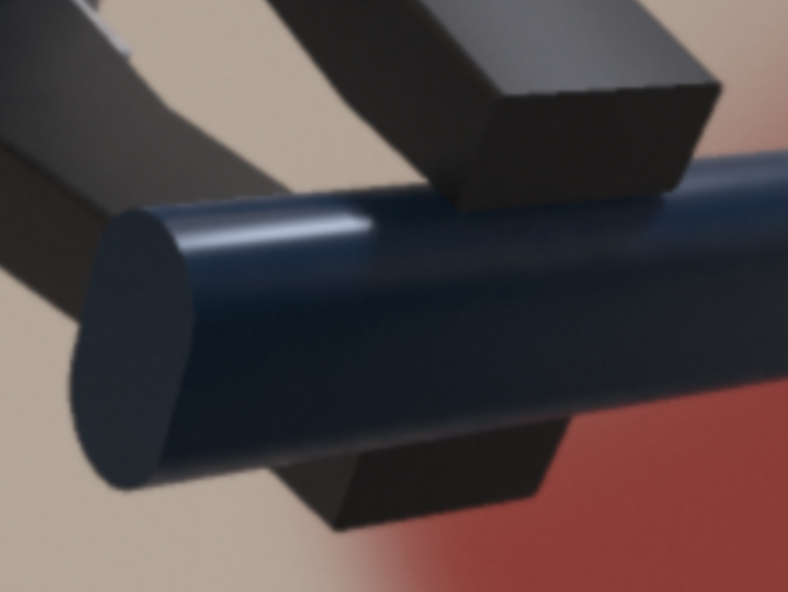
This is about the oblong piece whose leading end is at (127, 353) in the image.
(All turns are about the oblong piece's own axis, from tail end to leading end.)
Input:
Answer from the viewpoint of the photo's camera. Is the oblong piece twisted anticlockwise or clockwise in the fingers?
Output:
Anticlockwise
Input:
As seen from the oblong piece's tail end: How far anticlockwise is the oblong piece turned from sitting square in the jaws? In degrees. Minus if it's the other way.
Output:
-3
